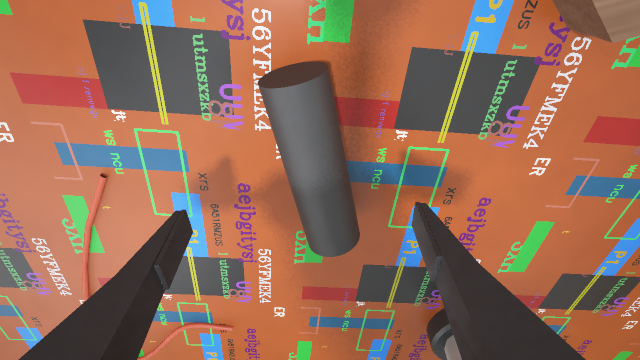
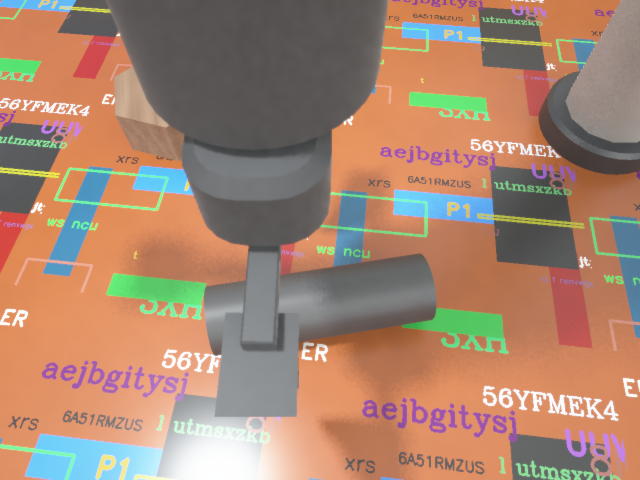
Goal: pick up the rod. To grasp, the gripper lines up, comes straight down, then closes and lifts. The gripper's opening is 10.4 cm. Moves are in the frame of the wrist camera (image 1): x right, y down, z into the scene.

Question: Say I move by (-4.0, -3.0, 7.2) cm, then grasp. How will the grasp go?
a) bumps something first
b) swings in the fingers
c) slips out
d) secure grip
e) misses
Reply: a

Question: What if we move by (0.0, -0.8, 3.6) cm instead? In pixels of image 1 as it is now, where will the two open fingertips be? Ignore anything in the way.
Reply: (213, 198) and (395, 192)

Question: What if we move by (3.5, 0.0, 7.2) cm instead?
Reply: (282, 207) and (436, 203)

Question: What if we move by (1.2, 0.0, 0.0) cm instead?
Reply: (216, 220) and (439, 213)

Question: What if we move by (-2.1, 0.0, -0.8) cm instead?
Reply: (134, 222) and (369, 215)
